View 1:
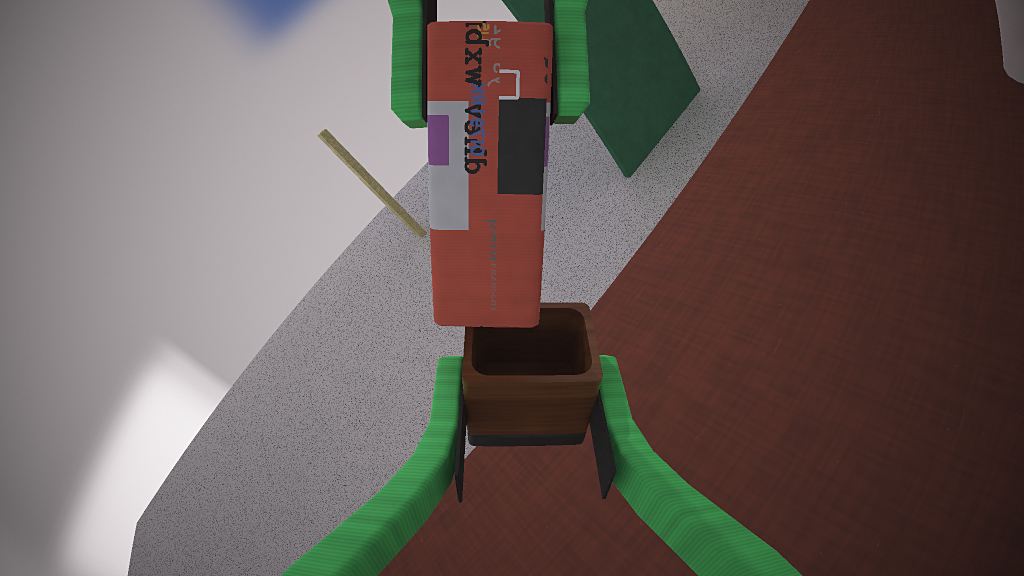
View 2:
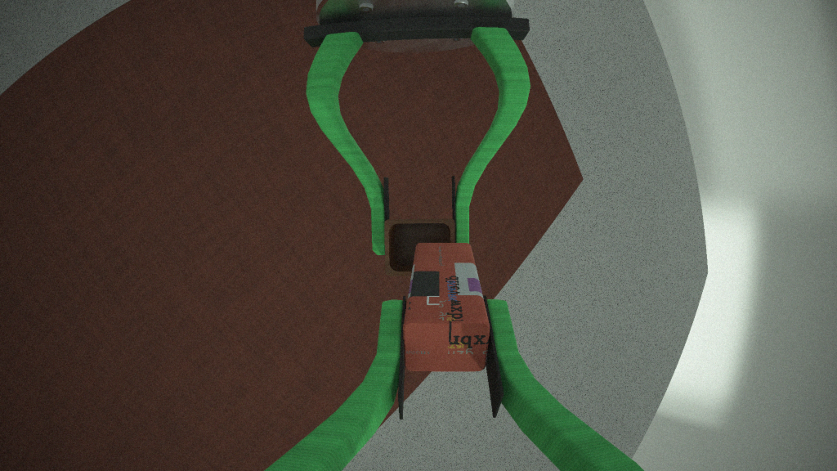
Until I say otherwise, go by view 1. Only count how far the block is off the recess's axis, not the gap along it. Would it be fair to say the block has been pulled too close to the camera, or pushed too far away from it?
pushed
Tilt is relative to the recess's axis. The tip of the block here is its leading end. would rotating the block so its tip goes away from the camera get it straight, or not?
yes
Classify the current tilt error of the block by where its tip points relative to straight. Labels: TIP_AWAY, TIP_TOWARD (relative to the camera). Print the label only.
TIP_TOWARD
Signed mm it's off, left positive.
8.4 mm
